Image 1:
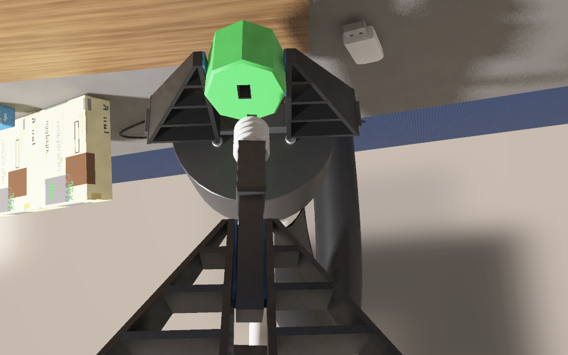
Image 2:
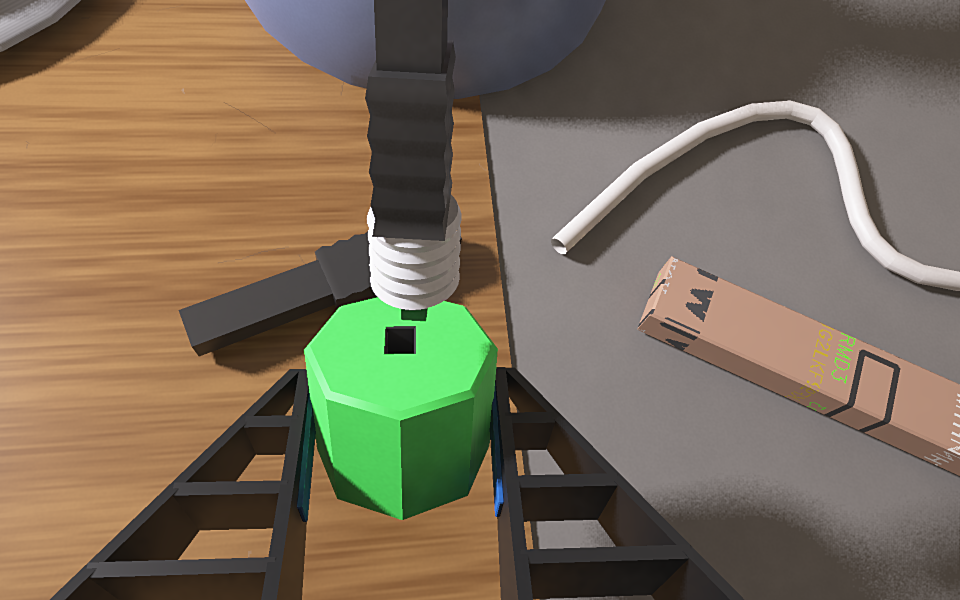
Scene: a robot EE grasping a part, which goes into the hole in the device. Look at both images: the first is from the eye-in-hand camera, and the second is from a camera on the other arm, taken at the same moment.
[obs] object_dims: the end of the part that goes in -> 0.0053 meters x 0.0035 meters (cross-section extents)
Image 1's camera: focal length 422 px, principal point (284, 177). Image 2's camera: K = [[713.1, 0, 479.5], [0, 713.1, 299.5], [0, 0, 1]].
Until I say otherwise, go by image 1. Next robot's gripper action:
Roll the part 5.6 degrees counterclockwise, as seen from its back end. Move the part 2.8 mm left and 4.1 mm toward the camera. Then push it straight in.
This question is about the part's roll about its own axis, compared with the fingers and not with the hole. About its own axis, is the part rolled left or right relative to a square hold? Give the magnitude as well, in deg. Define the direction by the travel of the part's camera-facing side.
Right, 2.5 degrees
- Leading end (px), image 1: (251, 119)
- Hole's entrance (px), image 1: (244, 92)
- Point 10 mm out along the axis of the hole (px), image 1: (243, 112)
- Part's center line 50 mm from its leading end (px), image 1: (250, 250)
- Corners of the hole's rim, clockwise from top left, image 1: (237, 85), (249, 85), (250, 98), (239, 98)
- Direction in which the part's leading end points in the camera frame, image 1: [-0.04, -0.80, 0.60]
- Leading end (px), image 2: (415, 309)
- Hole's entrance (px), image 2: (400, 339)
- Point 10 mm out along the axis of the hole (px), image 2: (399, 286)
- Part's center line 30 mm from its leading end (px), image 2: (413, 101)
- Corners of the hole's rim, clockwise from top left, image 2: (387, 327), (414, 327), (413, 352), (385, 353)
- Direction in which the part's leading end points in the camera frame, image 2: [-0.05, 0.80, 0.60]
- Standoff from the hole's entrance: 9.2 mm
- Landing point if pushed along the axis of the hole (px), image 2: (415, 359)
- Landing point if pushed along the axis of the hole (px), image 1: (251, 101)
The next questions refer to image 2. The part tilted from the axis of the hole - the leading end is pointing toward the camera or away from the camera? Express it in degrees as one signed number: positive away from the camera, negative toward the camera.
-0.3
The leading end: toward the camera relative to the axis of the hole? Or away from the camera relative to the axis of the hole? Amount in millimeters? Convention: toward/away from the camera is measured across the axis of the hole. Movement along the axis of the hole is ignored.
Toward, 4.4 mm
